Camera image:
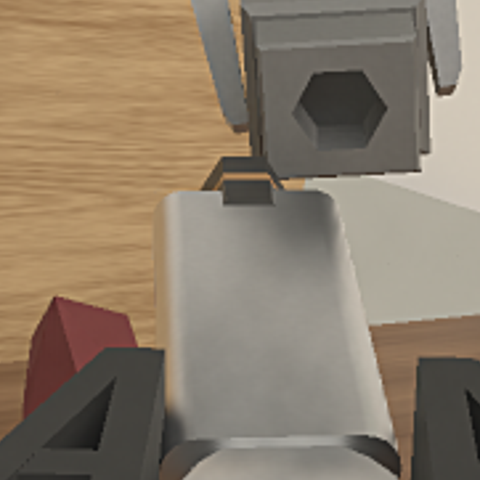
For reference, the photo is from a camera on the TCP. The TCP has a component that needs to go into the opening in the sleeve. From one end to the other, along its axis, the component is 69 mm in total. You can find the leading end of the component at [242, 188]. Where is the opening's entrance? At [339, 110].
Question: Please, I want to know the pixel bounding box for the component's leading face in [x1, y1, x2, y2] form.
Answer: [201, 154, 282, 221]
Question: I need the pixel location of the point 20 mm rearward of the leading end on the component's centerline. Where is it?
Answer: [256, 295]
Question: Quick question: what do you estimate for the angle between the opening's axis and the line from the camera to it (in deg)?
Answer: 20
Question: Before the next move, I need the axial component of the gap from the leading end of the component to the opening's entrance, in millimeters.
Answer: 0
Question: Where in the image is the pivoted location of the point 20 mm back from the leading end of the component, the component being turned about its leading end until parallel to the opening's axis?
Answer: [237, 283]
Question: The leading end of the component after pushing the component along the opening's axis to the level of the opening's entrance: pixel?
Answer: [242, 186]
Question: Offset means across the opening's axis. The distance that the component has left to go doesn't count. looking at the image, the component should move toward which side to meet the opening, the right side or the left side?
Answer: the right side
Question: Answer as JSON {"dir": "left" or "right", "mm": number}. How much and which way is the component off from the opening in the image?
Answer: {"dir": "left", "mm": 9}
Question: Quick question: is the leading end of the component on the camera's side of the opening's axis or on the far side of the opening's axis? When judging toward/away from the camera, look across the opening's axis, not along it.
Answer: Far side
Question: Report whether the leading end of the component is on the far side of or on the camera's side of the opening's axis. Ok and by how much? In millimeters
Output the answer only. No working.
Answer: 7 mm to the far side
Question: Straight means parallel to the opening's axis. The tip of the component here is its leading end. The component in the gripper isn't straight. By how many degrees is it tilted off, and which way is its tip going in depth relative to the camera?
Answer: 3°, tip toward the camera
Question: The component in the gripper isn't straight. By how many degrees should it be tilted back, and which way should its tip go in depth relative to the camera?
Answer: 3°, tip away from the camera
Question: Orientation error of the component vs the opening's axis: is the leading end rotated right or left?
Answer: Left
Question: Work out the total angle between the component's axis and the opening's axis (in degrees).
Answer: 6
